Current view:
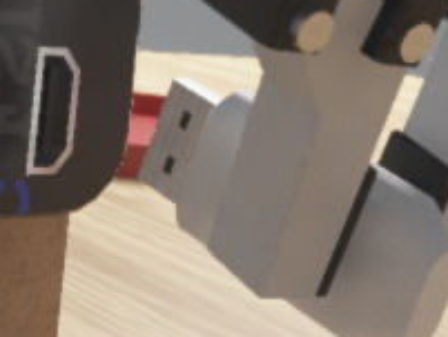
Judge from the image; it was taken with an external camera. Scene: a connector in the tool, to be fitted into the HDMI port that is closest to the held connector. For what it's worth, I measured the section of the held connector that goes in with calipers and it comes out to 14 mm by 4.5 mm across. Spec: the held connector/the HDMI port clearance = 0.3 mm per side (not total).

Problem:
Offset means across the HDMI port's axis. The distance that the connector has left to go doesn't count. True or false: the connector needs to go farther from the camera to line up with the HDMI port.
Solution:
False
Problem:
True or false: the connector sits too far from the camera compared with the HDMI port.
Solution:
True
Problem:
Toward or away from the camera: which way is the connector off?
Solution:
Away from the camera
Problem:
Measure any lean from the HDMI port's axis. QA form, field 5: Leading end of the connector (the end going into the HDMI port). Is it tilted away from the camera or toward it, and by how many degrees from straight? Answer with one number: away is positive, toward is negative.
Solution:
-12°
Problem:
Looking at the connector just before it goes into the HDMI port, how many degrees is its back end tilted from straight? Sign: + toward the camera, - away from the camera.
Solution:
-12°
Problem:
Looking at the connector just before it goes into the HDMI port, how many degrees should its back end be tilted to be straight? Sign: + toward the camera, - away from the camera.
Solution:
+12°
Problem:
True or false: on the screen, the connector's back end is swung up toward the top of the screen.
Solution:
False
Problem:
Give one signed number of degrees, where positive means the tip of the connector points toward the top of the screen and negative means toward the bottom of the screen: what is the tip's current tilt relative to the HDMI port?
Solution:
15
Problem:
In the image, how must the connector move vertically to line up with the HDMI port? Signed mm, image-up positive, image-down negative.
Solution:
-1.5 mm
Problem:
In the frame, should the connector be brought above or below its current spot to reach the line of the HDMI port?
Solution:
Below
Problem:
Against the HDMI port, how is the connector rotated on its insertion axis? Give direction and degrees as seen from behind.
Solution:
Clockwise 2°
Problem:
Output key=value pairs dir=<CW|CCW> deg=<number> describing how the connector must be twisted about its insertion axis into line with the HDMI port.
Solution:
dir=CCW deg=2
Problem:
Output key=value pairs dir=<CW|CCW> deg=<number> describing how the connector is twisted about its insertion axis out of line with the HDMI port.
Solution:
dir=CW deg=2
